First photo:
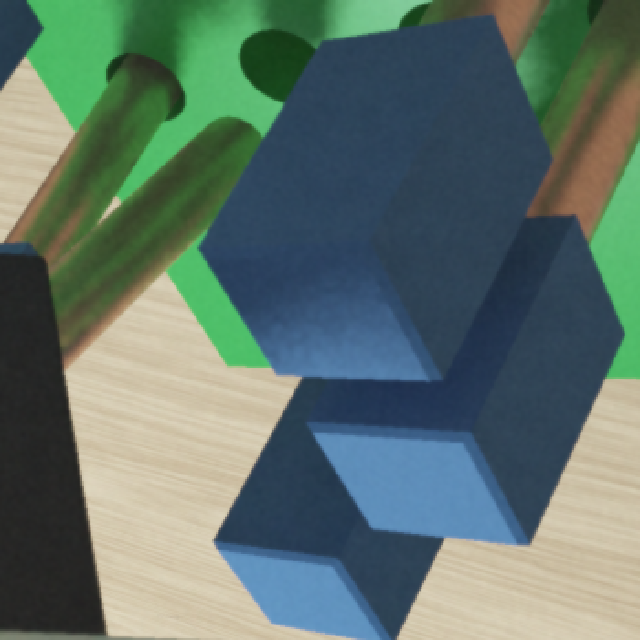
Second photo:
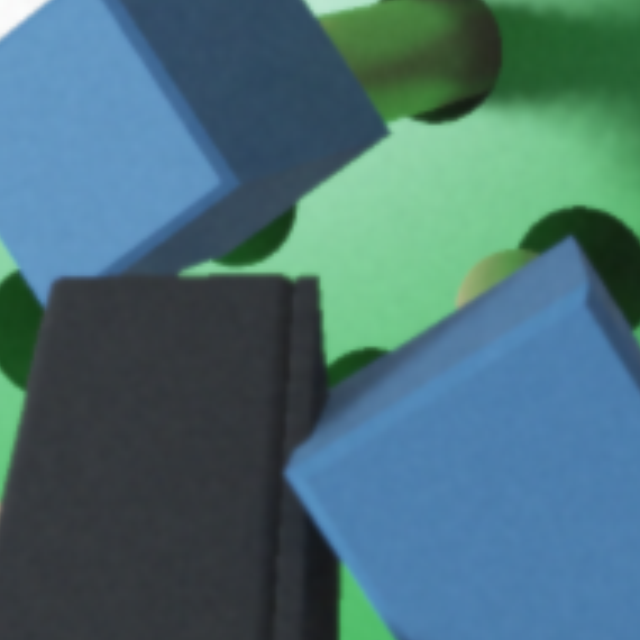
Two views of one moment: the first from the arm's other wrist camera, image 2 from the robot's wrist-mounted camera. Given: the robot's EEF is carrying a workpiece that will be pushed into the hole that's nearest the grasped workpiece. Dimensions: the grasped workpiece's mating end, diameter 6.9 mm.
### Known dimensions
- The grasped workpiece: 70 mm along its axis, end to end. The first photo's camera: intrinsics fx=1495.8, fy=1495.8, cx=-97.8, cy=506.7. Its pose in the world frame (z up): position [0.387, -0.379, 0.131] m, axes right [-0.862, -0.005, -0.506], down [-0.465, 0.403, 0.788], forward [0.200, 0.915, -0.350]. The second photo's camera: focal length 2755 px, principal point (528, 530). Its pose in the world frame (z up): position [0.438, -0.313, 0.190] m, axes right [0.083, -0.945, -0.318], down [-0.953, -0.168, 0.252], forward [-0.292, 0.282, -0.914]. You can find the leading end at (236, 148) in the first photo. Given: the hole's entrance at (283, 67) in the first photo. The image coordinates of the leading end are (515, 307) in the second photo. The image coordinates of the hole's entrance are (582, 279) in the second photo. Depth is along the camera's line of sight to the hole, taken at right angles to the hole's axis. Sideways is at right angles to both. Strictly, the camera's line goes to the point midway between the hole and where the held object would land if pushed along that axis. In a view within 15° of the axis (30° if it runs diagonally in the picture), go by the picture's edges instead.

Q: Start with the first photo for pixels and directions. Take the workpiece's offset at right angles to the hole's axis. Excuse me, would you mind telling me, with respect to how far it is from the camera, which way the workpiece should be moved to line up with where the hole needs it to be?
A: Nearer the camera

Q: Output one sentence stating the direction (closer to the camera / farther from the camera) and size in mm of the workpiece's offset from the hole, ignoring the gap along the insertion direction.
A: The workpiece is 0.9 mm farther from the camera.

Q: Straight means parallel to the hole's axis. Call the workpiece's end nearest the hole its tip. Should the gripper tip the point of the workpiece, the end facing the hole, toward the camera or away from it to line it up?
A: Toward the camera

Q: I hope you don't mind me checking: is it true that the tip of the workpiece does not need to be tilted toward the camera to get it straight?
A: No

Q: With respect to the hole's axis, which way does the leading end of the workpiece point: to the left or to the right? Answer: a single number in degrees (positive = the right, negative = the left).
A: 9
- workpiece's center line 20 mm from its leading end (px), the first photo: (133, 246)
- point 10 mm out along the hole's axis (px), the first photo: (238, 142)
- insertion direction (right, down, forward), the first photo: [0.51, -0.79, 0.35]
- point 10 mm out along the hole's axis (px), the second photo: (530, 309)
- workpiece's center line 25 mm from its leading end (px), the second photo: (519, 360)
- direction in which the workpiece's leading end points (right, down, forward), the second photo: [-0.01, -0.18, 0.98]
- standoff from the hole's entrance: 10.0 mm
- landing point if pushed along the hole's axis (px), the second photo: (567, 278)
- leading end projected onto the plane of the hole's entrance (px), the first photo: (281, 74)

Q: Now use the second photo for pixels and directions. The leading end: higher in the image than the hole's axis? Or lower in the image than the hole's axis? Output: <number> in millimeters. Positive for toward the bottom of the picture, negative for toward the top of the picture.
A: -0.5
